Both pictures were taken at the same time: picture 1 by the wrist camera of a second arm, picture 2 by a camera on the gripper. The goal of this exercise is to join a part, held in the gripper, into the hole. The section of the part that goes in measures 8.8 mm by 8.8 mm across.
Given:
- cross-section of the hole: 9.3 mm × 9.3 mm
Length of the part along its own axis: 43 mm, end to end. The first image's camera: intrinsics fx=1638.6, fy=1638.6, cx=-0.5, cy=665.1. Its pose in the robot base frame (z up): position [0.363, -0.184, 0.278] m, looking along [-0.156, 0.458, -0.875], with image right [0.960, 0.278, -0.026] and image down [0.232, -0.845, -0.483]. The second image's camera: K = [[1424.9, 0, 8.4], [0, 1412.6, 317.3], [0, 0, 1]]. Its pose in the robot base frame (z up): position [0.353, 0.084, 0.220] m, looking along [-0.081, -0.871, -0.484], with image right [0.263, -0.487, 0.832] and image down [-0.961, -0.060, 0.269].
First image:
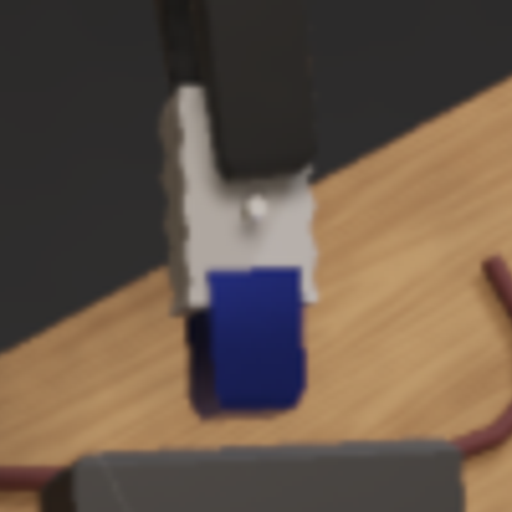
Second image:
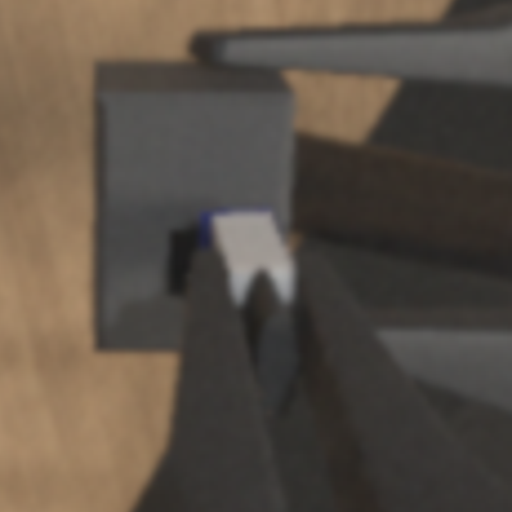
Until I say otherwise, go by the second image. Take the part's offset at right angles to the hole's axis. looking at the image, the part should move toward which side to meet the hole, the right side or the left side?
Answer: the left side
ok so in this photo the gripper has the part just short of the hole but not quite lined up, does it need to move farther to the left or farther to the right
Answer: farther to the left
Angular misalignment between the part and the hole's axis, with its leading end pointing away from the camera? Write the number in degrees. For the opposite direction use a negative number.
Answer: 0
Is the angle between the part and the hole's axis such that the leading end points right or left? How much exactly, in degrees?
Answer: 0 degrees
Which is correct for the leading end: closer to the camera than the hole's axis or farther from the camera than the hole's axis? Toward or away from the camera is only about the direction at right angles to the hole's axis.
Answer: closer
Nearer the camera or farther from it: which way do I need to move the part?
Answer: Farther from it.
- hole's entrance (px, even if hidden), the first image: (194, 457)
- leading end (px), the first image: (247, 415)
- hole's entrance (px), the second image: (203, 263)
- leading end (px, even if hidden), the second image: (234, 239)
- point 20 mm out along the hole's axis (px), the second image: (217, 317)
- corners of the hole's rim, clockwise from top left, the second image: (168, 229), (241, 229), (238, 297), (166, 296)
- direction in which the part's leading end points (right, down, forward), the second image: [0.05, -0.35, 0.93]
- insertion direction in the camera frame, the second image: [0.05, -0.35, 0.93]
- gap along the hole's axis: 3.4 mm
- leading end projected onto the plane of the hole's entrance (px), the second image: (231, 231)
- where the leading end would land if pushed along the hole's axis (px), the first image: (249, 451)
